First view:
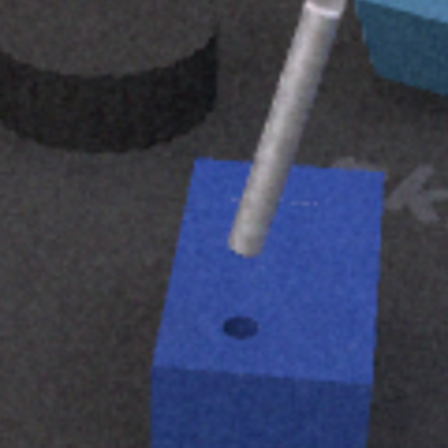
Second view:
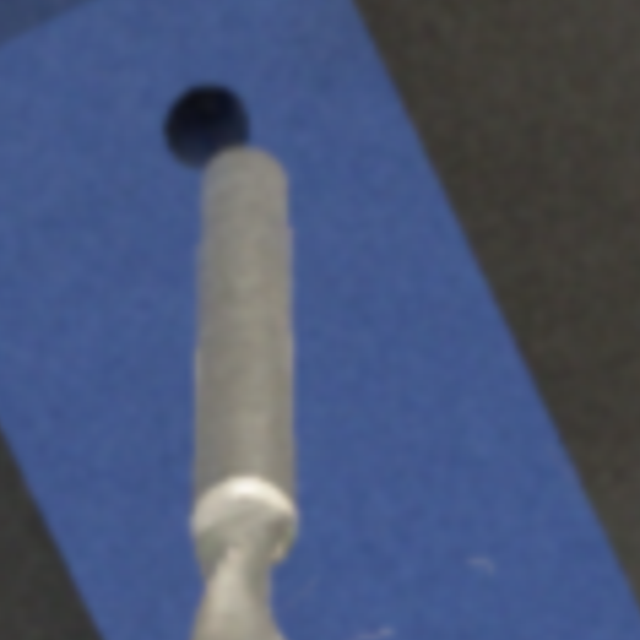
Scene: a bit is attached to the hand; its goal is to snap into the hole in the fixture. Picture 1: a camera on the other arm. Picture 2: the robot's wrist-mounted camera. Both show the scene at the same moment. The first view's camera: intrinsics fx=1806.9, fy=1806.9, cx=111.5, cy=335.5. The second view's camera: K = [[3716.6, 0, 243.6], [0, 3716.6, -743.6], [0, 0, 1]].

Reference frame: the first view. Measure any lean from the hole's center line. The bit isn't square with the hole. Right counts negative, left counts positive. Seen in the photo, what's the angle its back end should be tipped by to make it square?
14°
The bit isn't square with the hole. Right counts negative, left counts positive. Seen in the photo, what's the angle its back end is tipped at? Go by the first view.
-14°
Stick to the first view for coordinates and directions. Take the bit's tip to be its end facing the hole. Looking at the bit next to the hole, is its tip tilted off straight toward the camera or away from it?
Its tip is tilted off toward the camera.
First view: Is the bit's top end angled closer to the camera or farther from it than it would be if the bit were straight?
It's angled farther from the camera.
